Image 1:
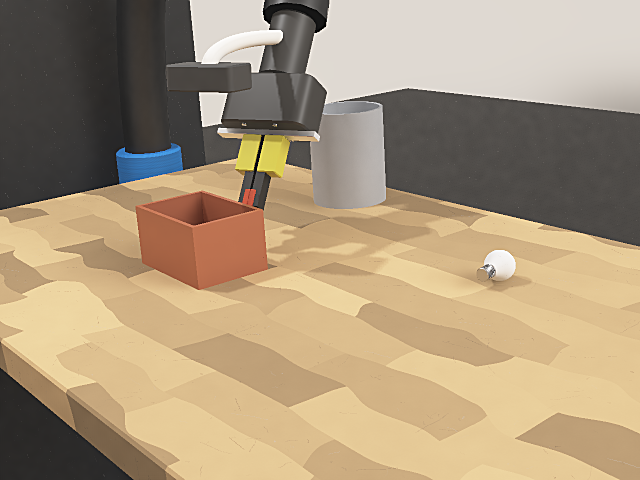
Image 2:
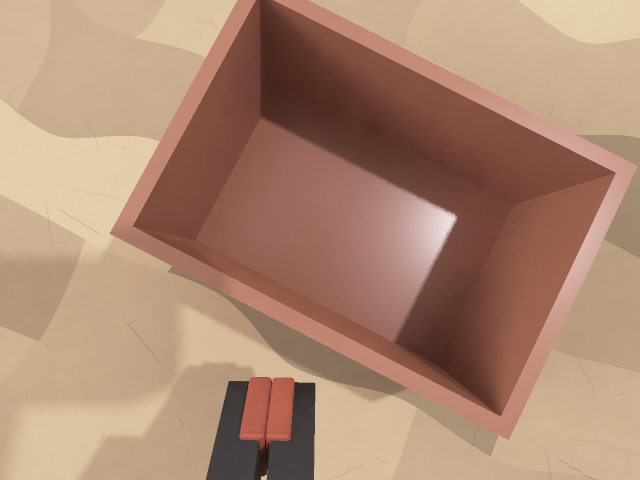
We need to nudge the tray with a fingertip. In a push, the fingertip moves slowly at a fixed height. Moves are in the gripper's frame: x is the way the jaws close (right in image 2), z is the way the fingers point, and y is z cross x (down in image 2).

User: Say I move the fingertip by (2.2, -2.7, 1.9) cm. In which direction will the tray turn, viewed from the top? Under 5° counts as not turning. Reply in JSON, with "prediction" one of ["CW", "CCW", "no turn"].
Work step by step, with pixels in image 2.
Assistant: The push goes from (273, 397) to (360, 273).
In image 2, it goes mostly up.
The center of mass is at (361, 215). Projected to the push's height, it's at (370, 206).
The push's line passes right of the center of mass.
Pushing up, right of the center of mass, turns it counterclockwise.
Answer: {"prediction": "CCW"}

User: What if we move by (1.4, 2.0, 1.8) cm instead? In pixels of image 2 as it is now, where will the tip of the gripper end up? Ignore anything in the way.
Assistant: (323, 391)

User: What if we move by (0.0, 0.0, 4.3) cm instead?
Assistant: (285, 294)
